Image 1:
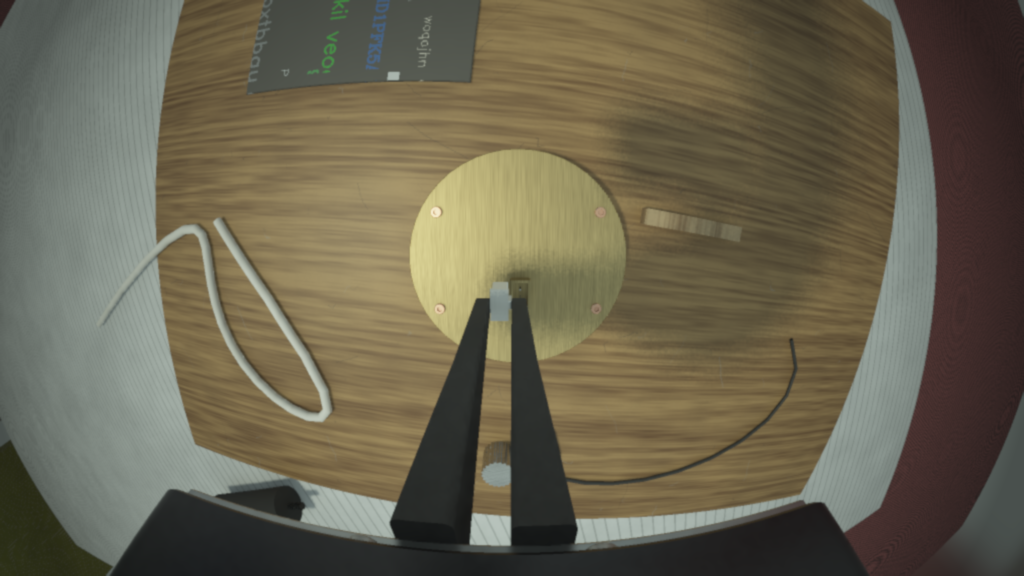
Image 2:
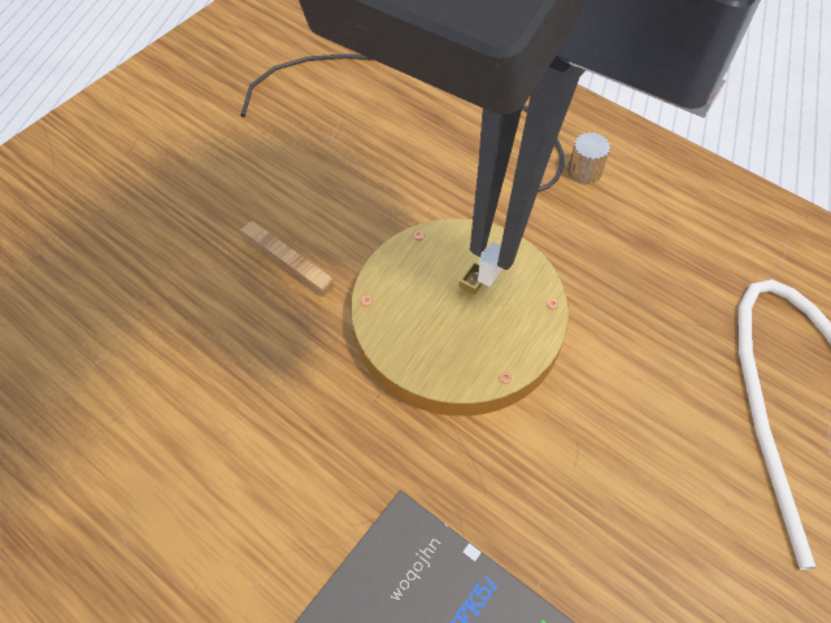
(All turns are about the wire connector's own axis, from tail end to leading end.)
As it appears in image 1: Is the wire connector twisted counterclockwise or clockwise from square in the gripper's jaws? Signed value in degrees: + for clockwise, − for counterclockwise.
0
